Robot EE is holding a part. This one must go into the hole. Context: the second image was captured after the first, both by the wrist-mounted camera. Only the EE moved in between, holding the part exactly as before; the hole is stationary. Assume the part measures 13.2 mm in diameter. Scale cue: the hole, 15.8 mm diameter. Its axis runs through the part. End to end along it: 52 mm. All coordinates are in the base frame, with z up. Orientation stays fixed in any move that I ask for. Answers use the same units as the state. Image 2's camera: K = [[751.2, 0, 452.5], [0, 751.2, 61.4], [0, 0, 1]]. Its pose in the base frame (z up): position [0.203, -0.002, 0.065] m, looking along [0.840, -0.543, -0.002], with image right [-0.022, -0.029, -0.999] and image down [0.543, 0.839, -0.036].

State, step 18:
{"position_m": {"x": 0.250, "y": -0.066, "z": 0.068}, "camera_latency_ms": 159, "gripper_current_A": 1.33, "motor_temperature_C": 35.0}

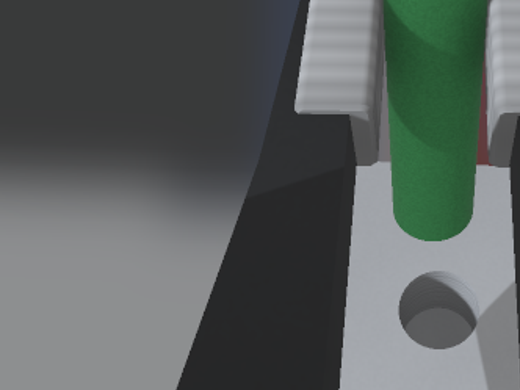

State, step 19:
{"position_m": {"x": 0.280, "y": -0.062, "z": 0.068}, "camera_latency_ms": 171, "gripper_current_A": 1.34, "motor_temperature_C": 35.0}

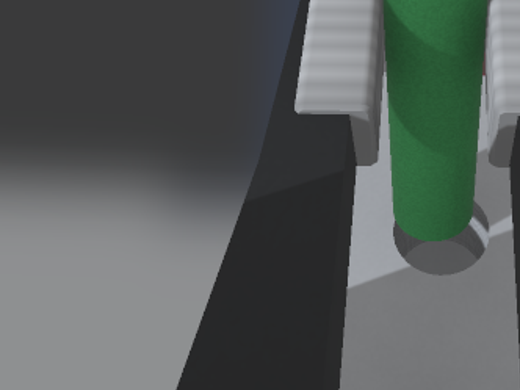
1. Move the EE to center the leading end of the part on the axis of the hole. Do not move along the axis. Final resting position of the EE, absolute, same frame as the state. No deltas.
{"x": 0.280, "y": -0.059, "z": 0.067}
